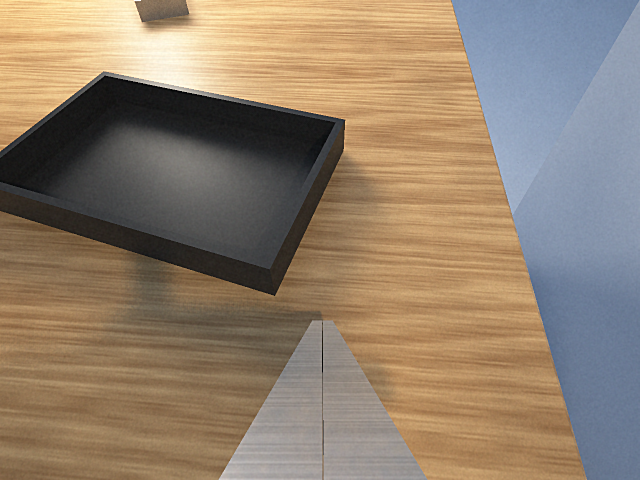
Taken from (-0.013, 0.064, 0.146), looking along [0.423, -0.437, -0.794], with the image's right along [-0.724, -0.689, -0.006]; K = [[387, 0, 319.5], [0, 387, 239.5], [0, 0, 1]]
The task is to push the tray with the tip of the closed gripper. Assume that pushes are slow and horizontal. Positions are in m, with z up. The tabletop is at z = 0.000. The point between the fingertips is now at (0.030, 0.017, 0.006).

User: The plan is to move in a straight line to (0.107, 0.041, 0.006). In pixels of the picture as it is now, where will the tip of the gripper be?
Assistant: (159, 254)

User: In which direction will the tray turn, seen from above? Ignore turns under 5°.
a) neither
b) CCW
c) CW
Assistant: a
